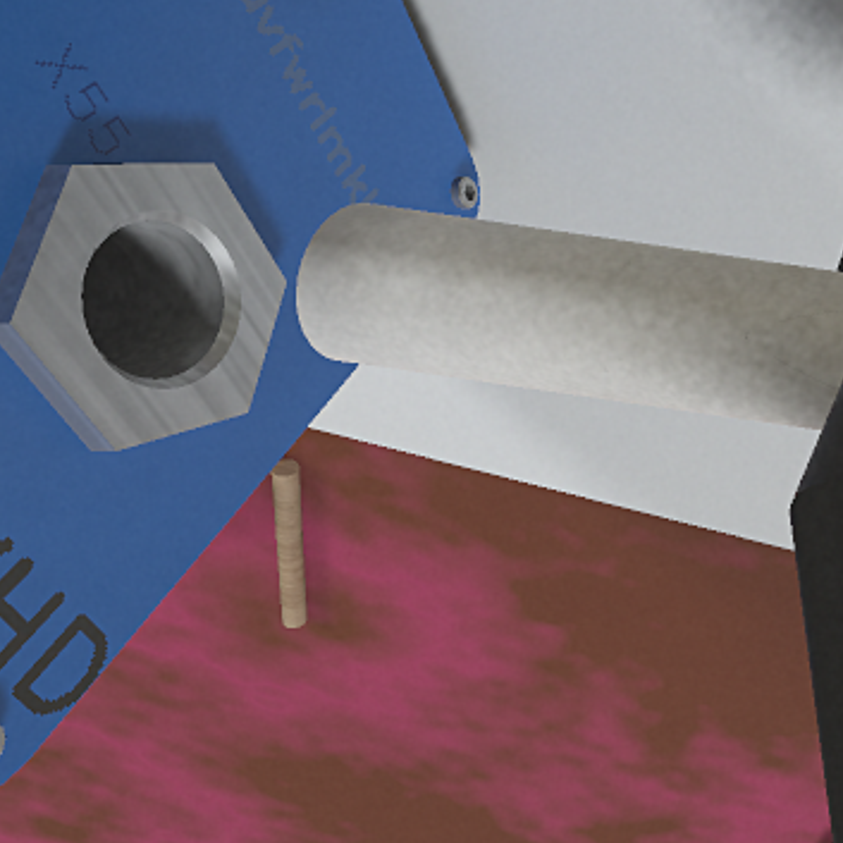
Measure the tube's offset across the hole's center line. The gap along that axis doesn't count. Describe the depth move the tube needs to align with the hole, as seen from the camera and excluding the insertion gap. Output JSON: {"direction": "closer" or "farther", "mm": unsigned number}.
{"direction": "farther", "mm": 1.8}
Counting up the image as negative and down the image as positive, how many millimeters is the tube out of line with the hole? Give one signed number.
-1.3 mm
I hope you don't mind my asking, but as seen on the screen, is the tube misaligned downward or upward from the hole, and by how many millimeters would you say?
Upward, 1.3 mm
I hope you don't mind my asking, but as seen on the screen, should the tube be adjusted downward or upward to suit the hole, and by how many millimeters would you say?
Downward, 1.3 mm
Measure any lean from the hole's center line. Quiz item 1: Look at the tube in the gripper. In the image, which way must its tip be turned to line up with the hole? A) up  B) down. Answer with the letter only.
B
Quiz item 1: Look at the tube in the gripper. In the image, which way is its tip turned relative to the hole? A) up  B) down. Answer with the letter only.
A
